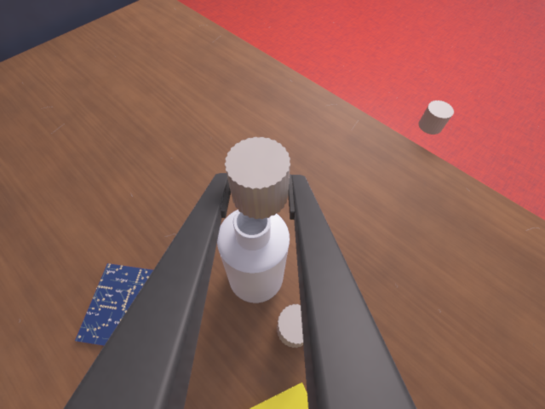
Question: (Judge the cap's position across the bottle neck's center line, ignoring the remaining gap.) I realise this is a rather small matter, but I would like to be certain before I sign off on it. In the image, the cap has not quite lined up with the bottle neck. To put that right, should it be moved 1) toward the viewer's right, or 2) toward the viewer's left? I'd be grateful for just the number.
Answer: 2
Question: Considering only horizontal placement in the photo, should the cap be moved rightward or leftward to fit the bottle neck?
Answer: It should be moved leftward.
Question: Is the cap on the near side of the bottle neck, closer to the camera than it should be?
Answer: Yes
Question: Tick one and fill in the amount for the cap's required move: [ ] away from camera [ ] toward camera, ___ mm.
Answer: Away from camera, 4.0 mm
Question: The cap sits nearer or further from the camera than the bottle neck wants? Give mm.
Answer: Nearer, 4.0 mm.
